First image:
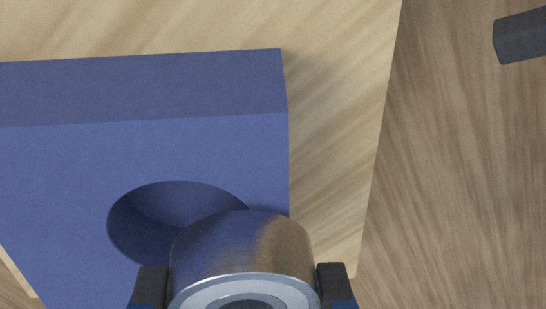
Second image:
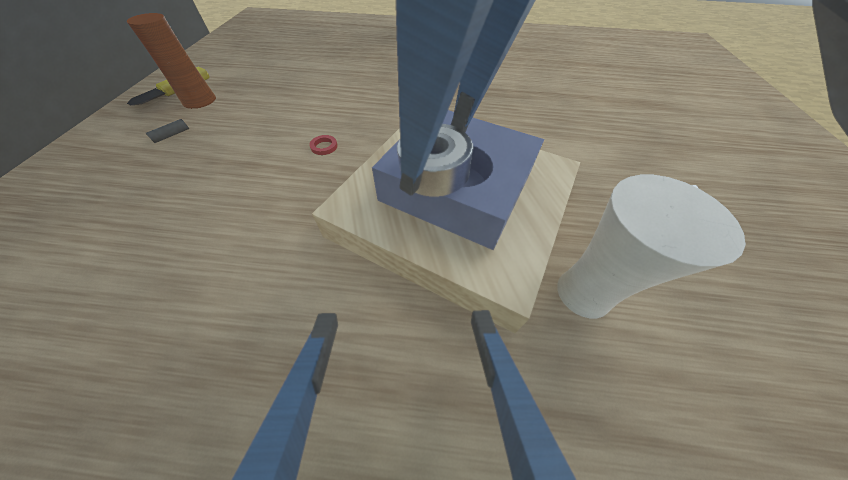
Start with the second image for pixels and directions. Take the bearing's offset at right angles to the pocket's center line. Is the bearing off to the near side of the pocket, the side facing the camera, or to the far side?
near

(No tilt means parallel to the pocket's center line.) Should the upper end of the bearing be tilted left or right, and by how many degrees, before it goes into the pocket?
Right, 4 degrees

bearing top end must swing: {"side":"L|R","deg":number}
{"side":"R","deg":4}

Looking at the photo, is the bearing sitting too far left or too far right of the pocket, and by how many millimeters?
Too far left, 14 mm
